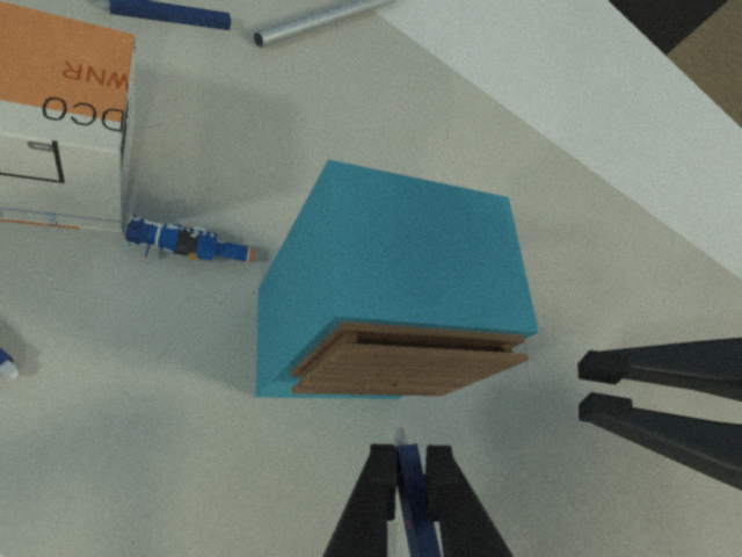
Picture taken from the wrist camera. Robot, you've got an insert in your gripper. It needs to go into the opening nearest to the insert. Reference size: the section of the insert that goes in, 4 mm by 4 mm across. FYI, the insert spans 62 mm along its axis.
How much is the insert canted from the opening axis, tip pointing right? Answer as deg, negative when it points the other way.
-6

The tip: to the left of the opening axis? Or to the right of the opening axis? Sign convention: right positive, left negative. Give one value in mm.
0.5

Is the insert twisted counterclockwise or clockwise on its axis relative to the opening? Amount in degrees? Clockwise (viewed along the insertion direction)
Unclear from this view: somewhere between 12° clockwise and 29° counterclockwise. I'd look again from closer, or from another side.

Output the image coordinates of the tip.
(399, 427)

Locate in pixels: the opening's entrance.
(394, 385)

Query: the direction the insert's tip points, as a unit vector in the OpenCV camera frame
[-0.18, -0.87, 0.45]

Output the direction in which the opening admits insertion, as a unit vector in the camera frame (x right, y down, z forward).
[-0.07, -0.91, 0.41]

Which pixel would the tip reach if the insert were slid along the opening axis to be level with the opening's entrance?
(395, 384)
